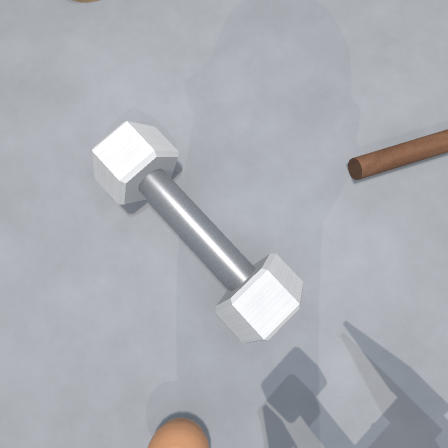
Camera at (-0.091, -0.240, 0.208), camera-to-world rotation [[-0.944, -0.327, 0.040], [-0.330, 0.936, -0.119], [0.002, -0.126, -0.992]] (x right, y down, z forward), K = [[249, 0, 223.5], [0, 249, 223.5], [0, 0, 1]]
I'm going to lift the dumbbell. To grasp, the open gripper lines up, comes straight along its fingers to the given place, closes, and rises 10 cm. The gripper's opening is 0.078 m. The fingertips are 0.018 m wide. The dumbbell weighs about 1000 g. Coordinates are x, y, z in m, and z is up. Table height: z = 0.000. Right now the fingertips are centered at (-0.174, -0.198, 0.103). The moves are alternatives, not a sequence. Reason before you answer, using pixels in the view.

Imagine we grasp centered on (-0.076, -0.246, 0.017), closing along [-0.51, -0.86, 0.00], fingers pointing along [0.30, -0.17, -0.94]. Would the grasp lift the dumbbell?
Open fingertips: (167, 275) and (245, 209)
Their height above the table: 0.017 m
Way in: clear.
The fingers overlap it by 0.026 m from their tips.
Width at the pads: 0.024 m
Once gripped, the pads press on it head-on.
Weight: about 1000 g
Center of mass: (196, 228)
The pads can hold that.
Answer: Yes

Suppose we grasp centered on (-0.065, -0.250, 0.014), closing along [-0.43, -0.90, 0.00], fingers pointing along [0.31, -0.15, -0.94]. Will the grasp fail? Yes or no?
Open fingertips: (160, 268) and (231, 197)
Their height above the table: 0.014 m
Way in: clear.
The fingers overlap it by 0.028 m from their tips.
Width at the pads: 0.024 m
Once gripped, the pads press on it head-on.
Weight: about 1000 g
Center of mass: (196, 228)
The pads can hold that.
Answer: No
